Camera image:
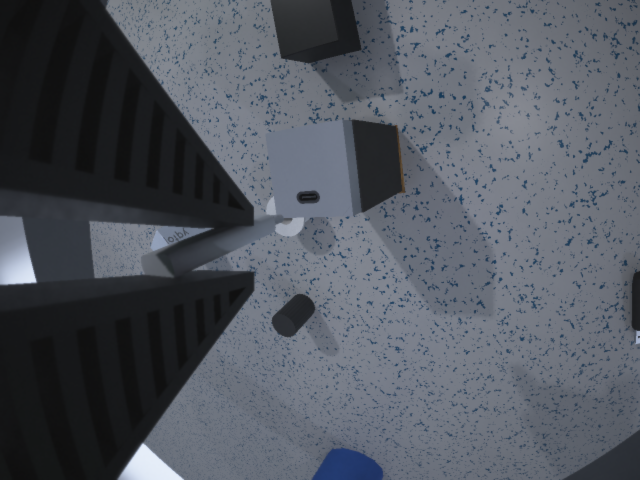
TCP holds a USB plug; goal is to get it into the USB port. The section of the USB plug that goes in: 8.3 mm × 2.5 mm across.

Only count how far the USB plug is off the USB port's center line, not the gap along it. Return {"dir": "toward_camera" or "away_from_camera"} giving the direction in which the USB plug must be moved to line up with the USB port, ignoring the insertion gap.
{"dir": "away_from_camera"}
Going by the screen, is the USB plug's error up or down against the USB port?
The error is down on the screen.
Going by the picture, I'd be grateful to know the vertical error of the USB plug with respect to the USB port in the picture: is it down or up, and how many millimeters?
Down, 3.1 mm
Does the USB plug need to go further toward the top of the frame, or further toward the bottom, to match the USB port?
Further toward the top
